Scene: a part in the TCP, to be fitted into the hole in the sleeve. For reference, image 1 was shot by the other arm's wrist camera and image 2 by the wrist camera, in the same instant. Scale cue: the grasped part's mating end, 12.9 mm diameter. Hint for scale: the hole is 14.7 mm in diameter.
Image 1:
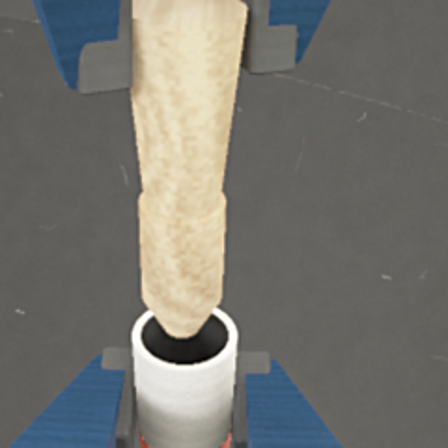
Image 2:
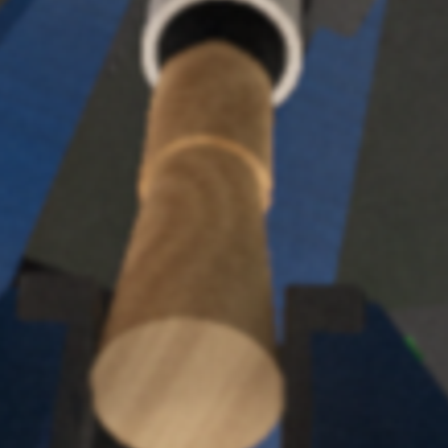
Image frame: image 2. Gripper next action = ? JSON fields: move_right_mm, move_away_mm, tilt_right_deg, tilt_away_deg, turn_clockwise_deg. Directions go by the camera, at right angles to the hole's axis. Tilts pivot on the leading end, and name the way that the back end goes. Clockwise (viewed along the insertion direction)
{"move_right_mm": 0.5, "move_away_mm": 0.0, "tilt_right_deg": 0, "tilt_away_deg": 0, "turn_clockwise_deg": 0}
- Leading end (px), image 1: (182, 325)
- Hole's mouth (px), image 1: (184, 334)
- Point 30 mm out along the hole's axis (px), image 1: (185, 181)
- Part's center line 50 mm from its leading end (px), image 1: (183, 39)
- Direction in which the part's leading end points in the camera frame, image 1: [-0.03, 0.78, 0.63]
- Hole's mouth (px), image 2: (221, 55)
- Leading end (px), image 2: (216, 64)
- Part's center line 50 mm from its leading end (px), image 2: (190, 357)
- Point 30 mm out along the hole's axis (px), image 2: (208, 210)
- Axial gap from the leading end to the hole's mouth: 0.21 cm
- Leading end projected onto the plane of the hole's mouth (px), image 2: (217, 55)
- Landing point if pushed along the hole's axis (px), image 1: (182, 335)
